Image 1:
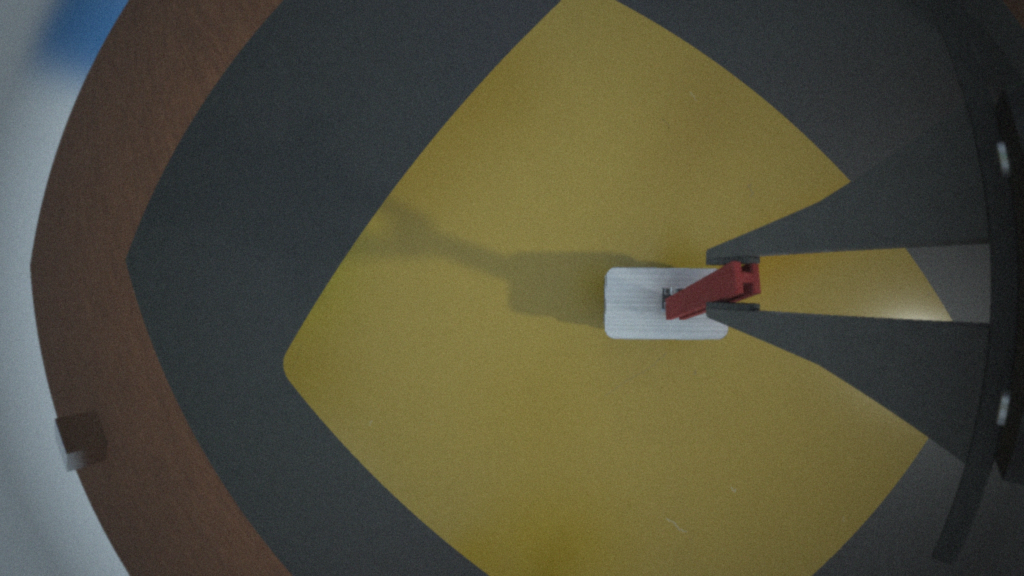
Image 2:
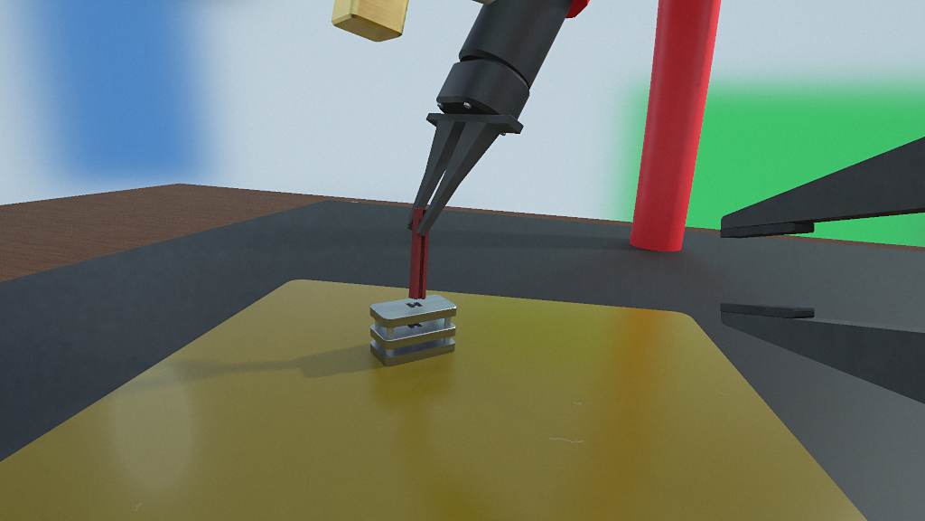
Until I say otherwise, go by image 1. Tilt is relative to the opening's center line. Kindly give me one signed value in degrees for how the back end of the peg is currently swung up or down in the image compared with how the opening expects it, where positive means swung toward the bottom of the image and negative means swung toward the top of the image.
-11.0°
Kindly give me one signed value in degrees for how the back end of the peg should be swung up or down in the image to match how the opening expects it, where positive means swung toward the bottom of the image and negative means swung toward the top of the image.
+11.0°
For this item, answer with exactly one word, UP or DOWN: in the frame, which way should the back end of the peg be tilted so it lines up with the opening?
DOWN
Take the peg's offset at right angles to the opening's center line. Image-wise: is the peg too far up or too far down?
Too far down
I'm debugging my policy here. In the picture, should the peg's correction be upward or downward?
Upward
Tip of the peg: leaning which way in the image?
Left
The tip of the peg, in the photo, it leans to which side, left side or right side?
left
